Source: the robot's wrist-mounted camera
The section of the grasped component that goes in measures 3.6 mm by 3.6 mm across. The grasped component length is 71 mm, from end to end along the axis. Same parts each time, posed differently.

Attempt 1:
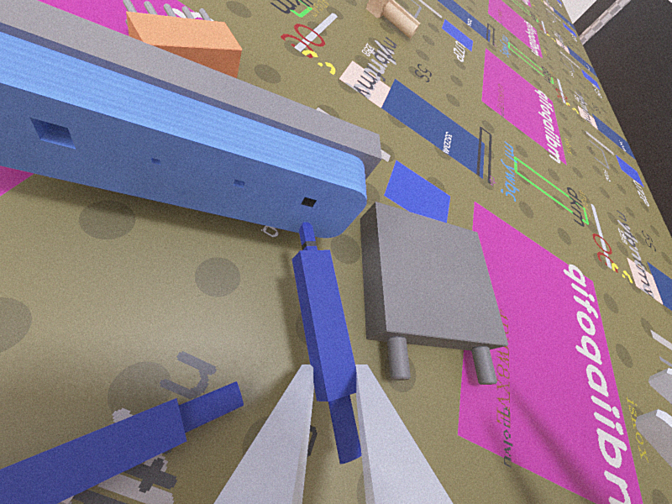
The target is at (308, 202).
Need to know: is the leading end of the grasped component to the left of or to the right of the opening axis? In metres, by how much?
left, 0.0010 m
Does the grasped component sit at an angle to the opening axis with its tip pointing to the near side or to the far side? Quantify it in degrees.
near side, 9°
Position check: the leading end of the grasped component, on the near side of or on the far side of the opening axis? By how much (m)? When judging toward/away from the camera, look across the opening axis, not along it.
far side, 0.0100 m
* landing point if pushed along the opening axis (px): (304, 220)

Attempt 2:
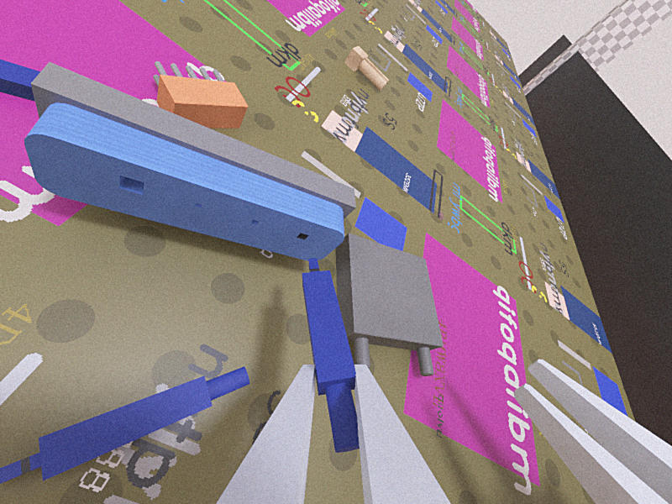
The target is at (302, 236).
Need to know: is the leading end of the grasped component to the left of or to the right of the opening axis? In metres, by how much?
right, 0.0043 m
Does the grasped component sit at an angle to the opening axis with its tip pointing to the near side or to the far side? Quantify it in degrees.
far side, 20°
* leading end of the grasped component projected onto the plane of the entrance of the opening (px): (312, 236)

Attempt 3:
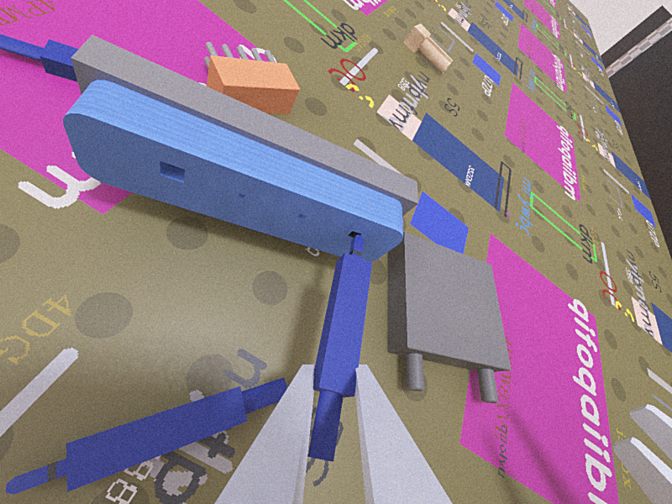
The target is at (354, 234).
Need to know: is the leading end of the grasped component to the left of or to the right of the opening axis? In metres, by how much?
right, 0.0014 m
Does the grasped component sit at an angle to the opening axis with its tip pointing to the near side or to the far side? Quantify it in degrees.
far side, 3°
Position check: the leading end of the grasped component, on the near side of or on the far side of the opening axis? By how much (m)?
near side, 0.0002 m
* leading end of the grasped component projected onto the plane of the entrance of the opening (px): (358, 234)

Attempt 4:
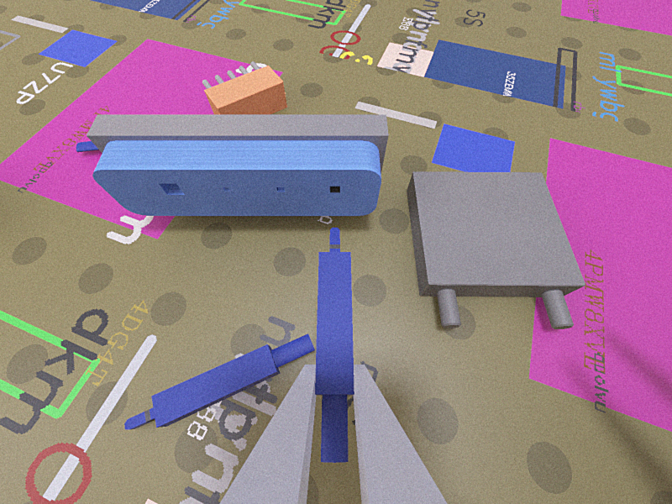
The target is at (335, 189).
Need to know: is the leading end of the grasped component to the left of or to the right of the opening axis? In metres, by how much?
0.0000 m
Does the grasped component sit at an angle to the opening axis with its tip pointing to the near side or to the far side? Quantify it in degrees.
0°
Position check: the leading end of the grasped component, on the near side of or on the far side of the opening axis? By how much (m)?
0.0000 m
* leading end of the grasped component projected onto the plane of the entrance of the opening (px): (335, 189)

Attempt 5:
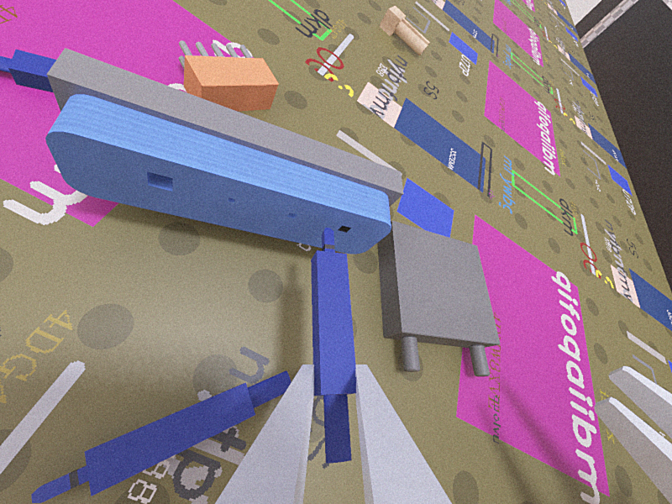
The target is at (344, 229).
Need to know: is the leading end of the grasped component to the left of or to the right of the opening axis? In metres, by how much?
left, 0.0065 m
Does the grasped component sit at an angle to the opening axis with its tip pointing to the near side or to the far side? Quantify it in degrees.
0°
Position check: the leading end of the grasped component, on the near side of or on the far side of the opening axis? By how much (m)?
near side, 0.0067 m
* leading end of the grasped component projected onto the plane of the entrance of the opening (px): (327, 219)

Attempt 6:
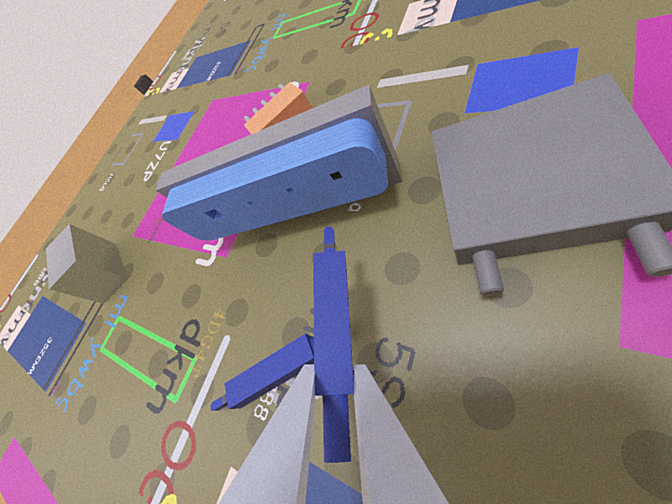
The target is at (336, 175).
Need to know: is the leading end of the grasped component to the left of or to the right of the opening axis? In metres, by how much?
left, 0.0026 m
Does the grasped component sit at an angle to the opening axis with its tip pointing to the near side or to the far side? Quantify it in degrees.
near side, 1°
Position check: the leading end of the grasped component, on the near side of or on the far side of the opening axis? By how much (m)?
far side, 0.0009 m
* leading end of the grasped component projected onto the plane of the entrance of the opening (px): (329, 177)

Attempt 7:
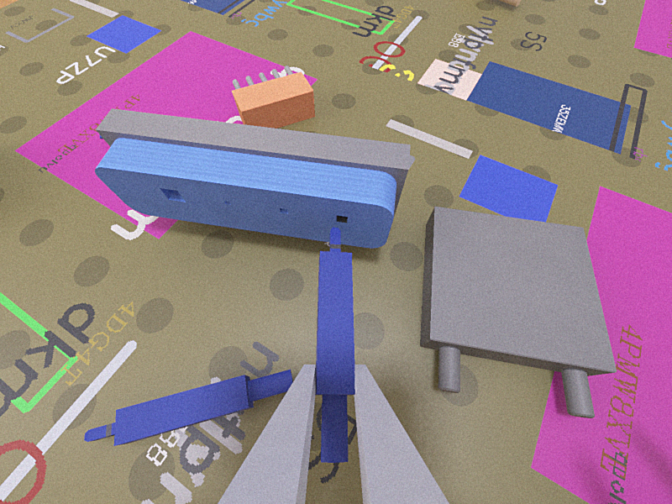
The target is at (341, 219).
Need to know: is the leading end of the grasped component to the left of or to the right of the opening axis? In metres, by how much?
left, 0.0018 m
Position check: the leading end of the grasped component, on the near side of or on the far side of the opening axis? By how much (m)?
far side, 0.0037 m
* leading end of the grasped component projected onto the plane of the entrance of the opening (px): (336, 223)

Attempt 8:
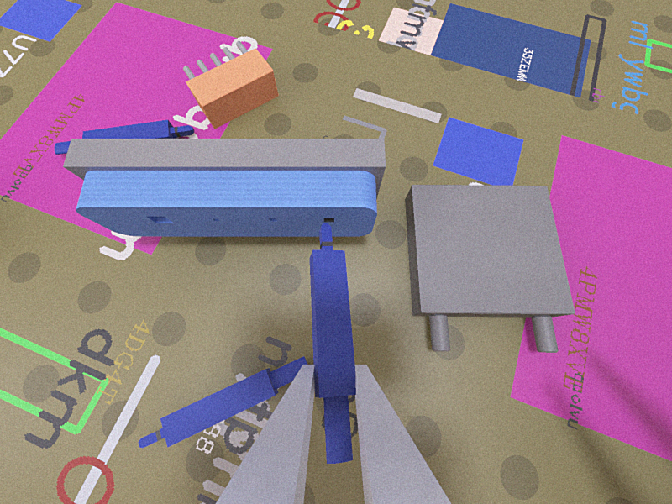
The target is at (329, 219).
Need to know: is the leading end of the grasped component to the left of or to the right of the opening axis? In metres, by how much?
left, 0.0015 m
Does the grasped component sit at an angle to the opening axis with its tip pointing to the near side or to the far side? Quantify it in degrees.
far side, 6°
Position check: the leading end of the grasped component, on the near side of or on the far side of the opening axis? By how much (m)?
near side, 0.0067 m
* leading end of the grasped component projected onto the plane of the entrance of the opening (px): (325, 212)
